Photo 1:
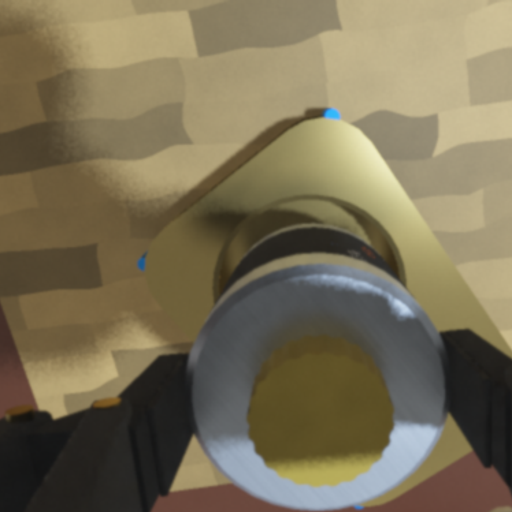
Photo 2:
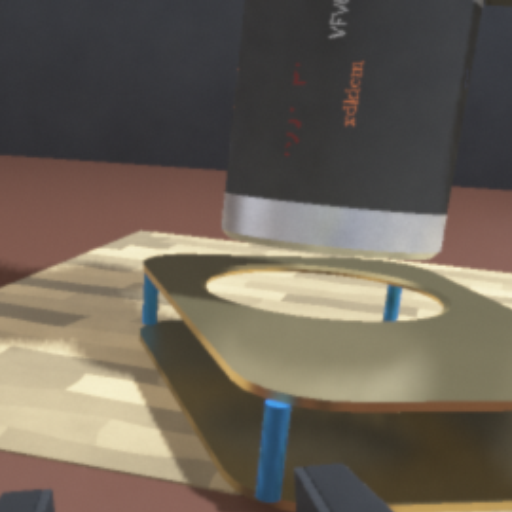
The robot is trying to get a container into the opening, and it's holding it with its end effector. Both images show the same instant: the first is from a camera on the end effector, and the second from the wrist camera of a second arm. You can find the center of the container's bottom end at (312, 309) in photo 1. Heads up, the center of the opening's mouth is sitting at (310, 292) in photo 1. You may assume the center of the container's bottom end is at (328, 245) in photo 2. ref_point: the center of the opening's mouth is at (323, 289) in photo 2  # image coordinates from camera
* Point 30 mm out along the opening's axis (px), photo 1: (312, 321)
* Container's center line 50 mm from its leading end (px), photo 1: (316, 357)
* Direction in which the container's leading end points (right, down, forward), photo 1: [-0.03, -0.29, 0.96]
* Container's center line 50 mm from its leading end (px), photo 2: (354, 51)
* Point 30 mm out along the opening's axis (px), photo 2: (337, 180)
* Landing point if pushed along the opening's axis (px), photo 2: (322, 290)
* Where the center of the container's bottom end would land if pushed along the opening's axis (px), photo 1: (311, 298)
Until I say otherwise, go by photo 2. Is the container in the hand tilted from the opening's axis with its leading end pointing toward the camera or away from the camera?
Toward
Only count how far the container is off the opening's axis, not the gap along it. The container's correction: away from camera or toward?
Away from the camera.
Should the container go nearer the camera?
No
